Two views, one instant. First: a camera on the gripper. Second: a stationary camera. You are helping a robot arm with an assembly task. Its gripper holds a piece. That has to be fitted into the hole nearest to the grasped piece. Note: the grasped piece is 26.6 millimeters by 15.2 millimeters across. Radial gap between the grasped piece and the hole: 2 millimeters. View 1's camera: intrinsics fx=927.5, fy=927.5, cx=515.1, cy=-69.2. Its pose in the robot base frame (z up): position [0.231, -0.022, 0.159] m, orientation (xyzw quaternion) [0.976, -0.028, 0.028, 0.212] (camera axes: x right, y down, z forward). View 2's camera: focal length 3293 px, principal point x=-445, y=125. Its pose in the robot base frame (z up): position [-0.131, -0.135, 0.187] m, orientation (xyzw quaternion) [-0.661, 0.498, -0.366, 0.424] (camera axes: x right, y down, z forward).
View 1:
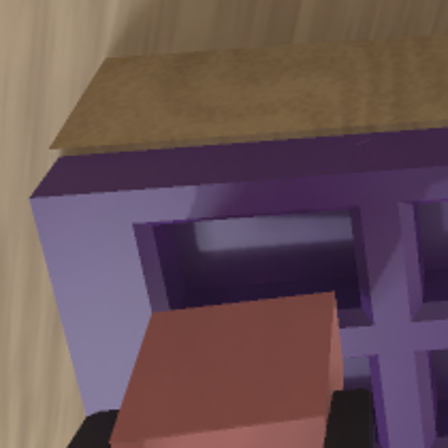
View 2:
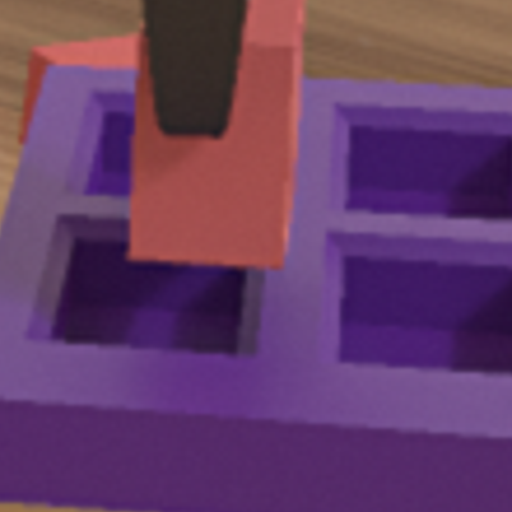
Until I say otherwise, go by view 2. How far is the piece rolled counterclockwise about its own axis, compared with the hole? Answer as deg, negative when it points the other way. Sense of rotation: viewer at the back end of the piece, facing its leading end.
-1

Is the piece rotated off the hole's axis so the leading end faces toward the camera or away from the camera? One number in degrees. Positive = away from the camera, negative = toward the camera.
-4

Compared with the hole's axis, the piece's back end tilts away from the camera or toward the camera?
away

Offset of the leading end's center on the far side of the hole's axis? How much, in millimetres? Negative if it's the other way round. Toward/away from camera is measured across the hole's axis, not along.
-0.7

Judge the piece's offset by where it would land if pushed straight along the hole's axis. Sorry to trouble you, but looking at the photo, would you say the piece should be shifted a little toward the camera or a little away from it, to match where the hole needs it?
away

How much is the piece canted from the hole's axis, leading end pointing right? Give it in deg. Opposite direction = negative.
0
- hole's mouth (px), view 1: x=257, y=276
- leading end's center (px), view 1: x=250, y=341
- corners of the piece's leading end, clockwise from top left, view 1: x=152, y=311, x=334, y=290, x=343, y=369, x=168, y=391
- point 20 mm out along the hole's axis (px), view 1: x=227, y=375
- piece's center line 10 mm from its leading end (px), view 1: x=241, y=393
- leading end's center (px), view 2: x=214, y=224
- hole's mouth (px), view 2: x=151, y=281
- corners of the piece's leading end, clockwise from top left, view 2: x=151, y=181, x=295, y=190, x=282, y=270, x=128, y=259
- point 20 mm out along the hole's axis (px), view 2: x=158, y=103
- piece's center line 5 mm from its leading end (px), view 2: x=216, y=178
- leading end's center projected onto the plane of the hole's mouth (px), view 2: x=211, y=287
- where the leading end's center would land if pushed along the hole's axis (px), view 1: x=259, y=308

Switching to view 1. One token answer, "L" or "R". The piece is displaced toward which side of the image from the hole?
R

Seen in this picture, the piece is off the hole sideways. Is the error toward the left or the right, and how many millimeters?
Toward the right, 1.8 mm
